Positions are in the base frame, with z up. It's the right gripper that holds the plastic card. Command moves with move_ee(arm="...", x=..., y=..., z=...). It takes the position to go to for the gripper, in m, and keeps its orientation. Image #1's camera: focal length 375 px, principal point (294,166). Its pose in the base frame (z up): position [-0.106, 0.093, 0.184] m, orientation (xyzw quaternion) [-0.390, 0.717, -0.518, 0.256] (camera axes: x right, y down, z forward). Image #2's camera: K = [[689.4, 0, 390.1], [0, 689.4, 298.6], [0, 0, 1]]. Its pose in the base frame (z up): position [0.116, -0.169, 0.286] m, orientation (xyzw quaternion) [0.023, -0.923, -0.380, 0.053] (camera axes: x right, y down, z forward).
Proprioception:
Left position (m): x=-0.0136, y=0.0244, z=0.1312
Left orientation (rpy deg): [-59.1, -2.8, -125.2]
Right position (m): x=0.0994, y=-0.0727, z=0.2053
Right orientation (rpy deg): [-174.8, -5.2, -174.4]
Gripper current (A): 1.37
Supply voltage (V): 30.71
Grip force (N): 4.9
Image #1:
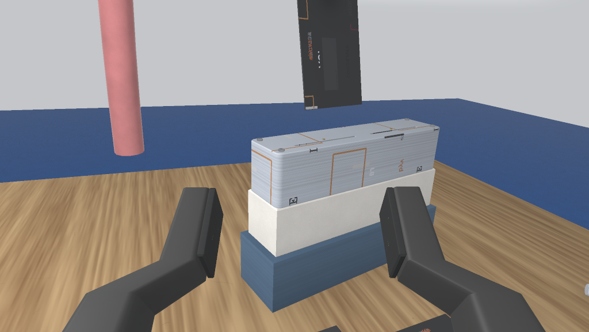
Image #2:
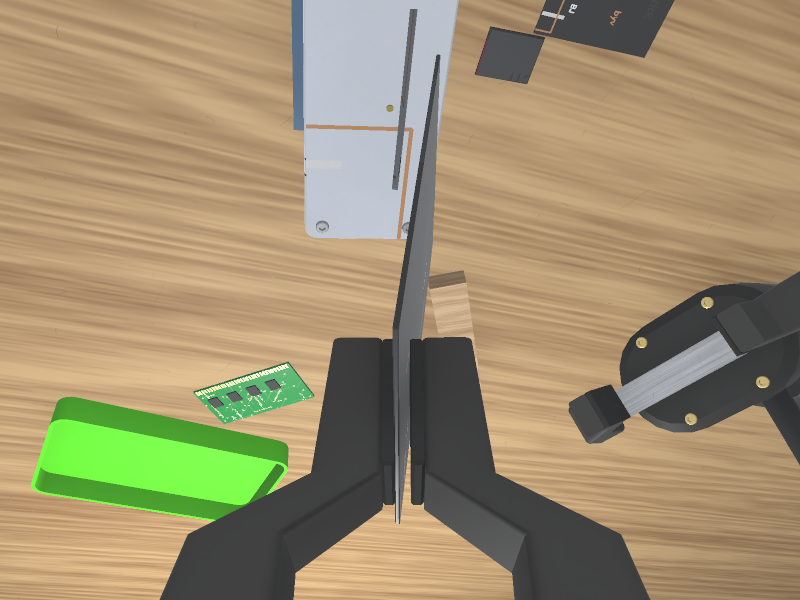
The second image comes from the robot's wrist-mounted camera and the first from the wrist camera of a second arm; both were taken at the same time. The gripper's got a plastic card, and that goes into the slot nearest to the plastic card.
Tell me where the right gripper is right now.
x=0.0994, y=-0.0727, z=0.2053
